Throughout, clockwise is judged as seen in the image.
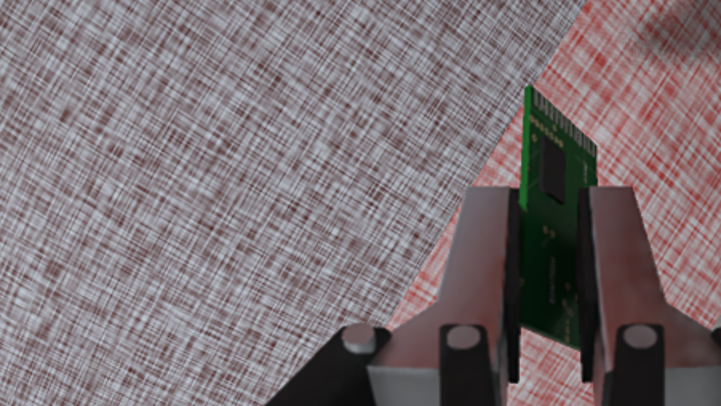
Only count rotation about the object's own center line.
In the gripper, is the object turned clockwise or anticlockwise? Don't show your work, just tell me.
Anticlockwise
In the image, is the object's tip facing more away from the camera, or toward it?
Away
